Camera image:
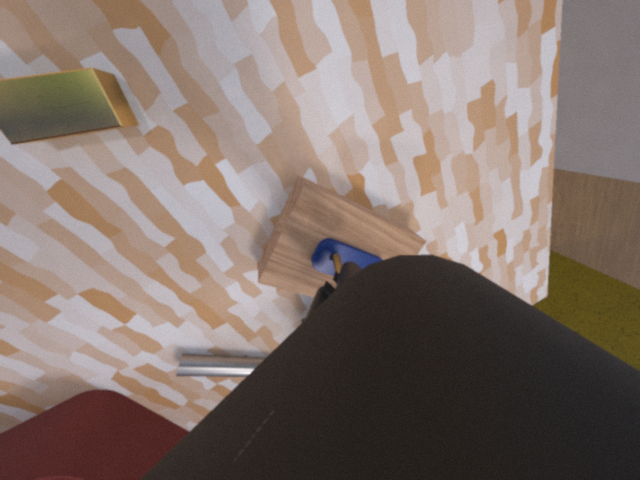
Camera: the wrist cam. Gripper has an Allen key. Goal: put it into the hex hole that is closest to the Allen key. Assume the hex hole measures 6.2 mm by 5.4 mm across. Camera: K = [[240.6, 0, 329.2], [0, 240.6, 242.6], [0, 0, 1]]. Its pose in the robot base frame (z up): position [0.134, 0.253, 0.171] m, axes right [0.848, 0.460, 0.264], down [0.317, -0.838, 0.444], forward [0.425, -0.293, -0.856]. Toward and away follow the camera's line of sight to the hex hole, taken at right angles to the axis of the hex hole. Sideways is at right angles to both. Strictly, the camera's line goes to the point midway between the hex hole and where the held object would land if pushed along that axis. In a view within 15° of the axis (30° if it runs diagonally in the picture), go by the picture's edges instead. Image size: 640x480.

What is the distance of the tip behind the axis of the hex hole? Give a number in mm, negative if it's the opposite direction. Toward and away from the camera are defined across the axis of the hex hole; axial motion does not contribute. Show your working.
Tip at [336, 256], hex hole at [333, 257]
Gap along the axis ≈ 2.4 mm
Pushed straight in, it lands at [335, 254]
Its miss has a component of 1.7 px toward the viewer
Scale that way ≈ 1.2 px/mm
Offset = 1.7 / 1.2 = 1.4 mm
Answer: -1.4
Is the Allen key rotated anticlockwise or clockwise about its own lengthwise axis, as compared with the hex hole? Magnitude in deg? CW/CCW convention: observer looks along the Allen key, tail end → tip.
Unclear from this view: somewhere between 39° clockwise and 4° clockwise. A closer look or another angle would help.
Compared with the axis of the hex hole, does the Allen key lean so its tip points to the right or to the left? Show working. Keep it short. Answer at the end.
Tip at [336, 256]
10 mm back along its center line: [338, 266]
If it were straight, that would be at [340, 263]
The difference has a component of 3.2 px to the left
At about 1.54 px/mm, that's 3.2 / 1.54 = 2.1 mm
Its tail end leans asin(2.1 / 10) = 12° that way, so its tip points to the right
Answer: right
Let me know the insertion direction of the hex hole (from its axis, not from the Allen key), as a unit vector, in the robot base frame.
[0.00, 0.00, -1.00]
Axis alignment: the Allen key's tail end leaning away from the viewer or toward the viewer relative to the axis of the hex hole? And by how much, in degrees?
away, 9°
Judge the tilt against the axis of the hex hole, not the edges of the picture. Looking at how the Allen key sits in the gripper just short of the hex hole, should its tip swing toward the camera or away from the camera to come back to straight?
Its tip should swing 9° away from the camera.
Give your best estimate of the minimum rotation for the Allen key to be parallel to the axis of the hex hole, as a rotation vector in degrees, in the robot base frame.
[-15, 0, 0]
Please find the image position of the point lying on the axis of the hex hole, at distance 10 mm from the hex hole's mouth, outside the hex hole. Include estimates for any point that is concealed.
[337, 264]
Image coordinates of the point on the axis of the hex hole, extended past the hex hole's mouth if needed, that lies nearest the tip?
[334, 259]
